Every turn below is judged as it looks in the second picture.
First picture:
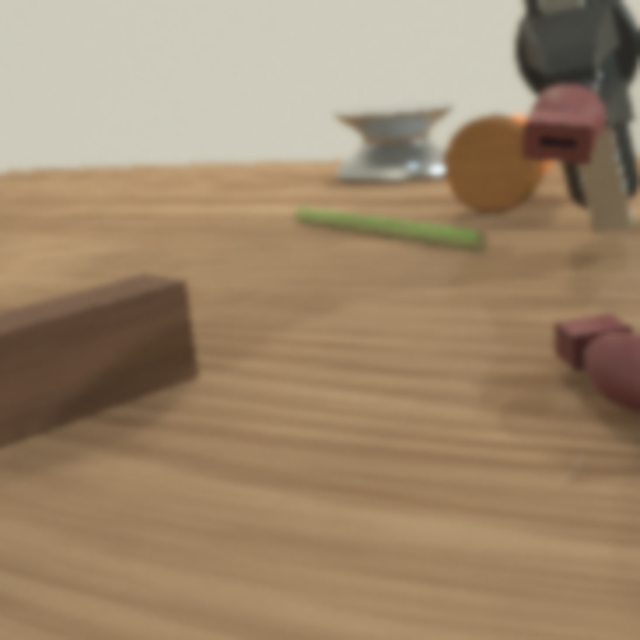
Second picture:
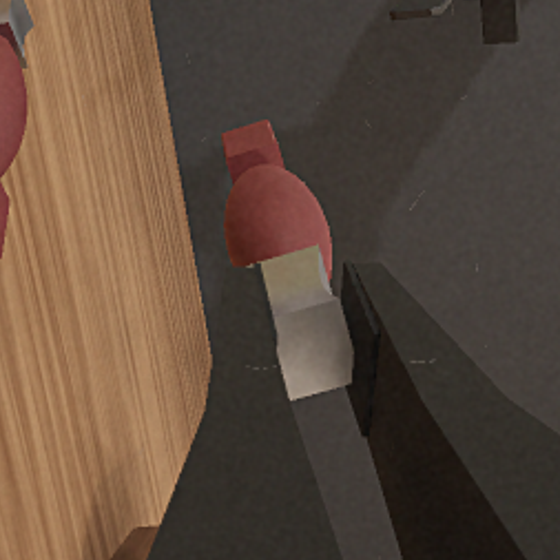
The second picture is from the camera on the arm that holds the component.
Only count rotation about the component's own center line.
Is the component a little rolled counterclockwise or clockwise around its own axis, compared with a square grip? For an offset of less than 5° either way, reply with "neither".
Counterclockwise
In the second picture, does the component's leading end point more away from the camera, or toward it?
Away
